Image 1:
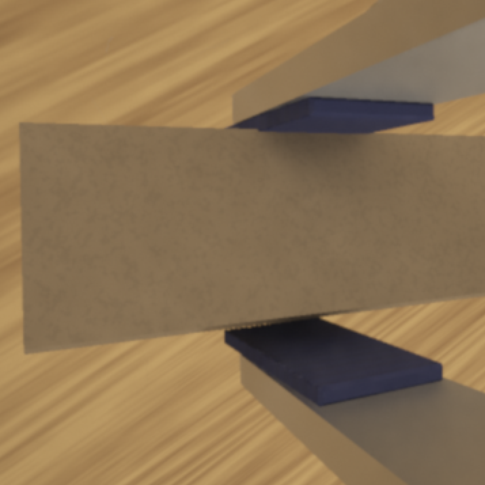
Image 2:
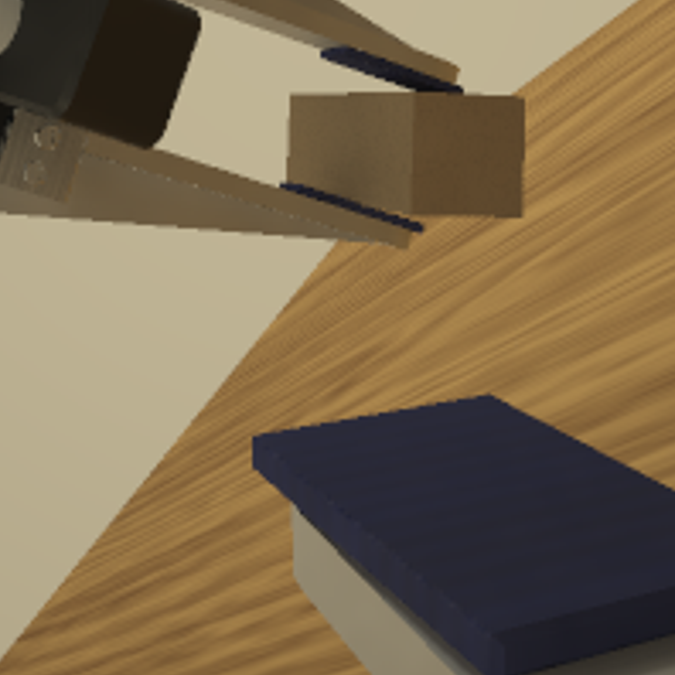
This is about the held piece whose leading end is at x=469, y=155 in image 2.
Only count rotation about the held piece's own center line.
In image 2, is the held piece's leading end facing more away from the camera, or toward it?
toward
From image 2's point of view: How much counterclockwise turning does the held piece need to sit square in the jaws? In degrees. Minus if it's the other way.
-16
